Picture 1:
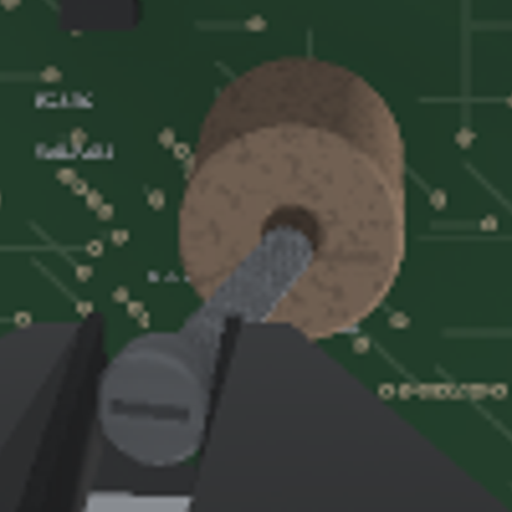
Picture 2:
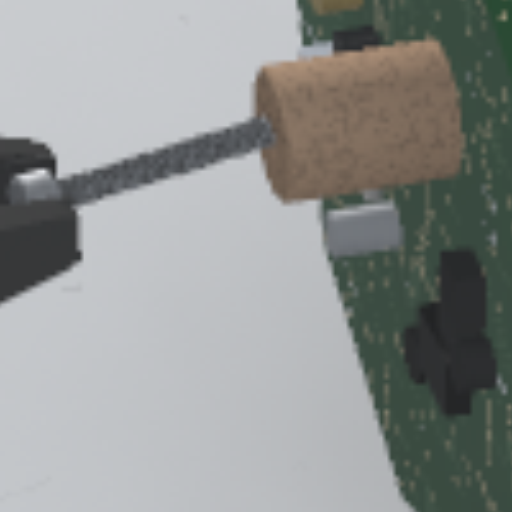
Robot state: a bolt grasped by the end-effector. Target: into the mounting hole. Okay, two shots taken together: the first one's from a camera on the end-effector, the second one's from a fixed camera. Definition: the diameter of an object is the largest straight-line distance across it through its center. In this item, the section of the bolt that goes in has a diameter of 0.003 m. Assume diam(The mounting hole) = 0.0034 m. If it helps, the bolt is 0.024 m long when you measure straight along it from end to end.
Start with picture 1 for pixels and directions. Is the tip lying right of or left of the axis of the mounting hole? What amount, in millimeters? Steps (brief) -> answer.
Tip at [287, 250], mounting hole at [290, 237]
Gap along the axis ≈ 0.4 mm
Pushed straight in, it lands at [287, 248]
Its miss has a component of 2.2 px left
Scale that way ≈ 17.9 px/mm
Offset = 2.2 / 17.9 = 0.1 mm
Answer: 0.1 mm left

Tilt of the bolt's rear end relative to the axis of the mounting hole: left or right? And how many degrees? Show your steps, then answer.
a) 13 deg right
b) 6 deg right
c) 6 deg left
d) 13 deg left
Tip at [287, 250]
20 mm back along its center line: [179, 376]
If it were straight, that would be at [272, 382]
The difference has a component of 93.4 px left
At about 20.87 px/mm, that's 93.4 / 20.87 = 4.5 mm
Its rear end leans asin(4.5 / 20) = 13° that way, so its tip points right
Answer: d
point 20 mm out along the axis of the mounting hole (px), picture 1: [276, 366]
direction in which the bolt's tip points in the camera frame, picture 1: [0.22, -0.25, 0.94]
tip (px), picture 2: [267, 131]
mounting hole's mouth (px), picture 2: [271, 135]
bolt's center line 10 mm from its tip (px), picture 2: [168, 162]
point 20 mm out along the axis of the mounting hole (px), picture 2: [54, 169]
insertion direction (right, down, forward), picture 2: [0.95, -0.17, 0.27]
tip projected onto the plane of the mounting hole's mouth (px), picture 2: [271, 130]
